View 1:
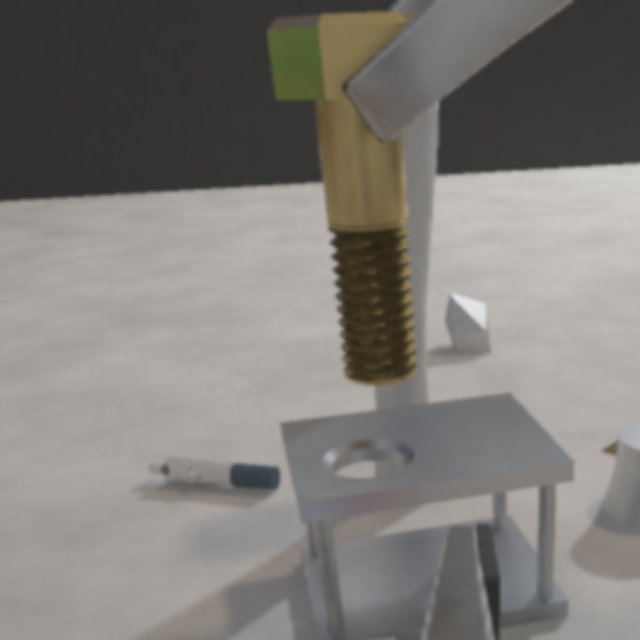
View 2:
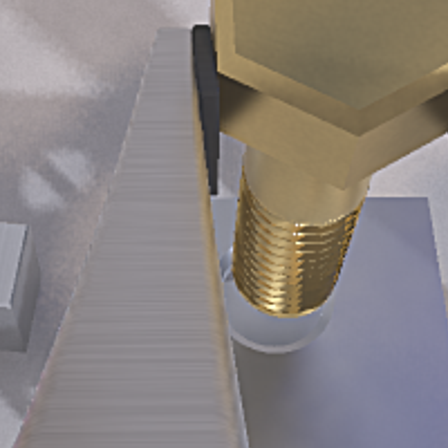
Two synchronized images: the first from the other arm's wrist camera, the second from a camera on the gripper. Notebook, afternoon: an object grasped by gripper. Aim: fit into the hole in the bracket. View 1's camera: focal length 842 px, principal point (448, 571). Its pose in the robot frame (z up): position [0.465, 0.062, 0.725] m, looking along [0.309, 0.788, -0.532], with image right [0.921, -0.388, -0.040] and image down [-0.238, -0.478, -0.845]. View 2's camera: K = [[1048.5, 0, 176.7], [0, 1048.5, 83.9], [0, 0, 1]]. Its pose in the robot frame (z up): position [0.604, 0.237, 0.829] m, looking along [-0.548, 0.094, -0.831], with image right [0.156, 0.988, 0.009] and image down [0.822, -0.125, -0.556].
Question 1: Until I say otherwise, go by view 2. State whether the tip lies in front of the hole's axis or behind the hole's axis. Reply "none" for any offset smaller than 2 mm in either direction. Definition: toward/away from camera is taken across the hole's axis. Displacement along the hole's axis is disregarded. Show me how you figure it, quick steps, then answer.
View 2: tip at (283, 269), hole at (272, 292)
View 1: tip at (380, 373), hole at (368, 457)
Let g be the gap along the axis, d the offset away from view 2's camera, and s the offset to the right in view 2
s ≈ 1.2 mm
In view 2 it looks 4.5 mm out along the axis: 0.39 g + 0.92 d - 0.01 s = 4.5
In view 1 it looks 21.6 mm out along the axis: 0.91 g + 0.05 d + 0.41 s = 21.6
Solving: g = 23.5 mm, d = -5.0 mm
Answer: in front

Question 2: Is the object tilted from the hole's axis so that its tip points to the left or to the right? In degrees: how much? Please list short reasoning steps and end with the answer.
Tip at (283, 269)
50 mm back along its center line: (316, 127)
If it were straight, that would be at (316, 127)
The difference has a component of 0.0 px to the left
At about 7.03 px/mm, that's 0.0 / 7.03 = 0.0 mm
Its top leans asin(0.0 / 50) = 0° that way
Answer: 0 deg

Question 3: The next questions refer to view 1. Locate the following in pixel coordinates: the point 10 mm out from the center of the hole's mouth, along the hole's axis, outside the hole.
(365, 424)

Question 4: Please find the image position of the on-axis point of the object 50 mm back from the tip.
(362, 166)

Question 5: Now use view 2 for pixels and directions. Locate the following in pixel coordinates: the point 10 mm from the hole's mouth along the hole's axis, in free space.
(276, 272)

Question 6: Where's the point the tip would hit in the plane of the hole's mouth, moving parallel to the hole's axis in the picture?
(273, 317)

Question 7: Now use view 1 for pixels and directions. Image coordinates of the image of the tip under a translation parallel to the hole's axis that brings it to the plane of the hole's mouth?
(387, 455)
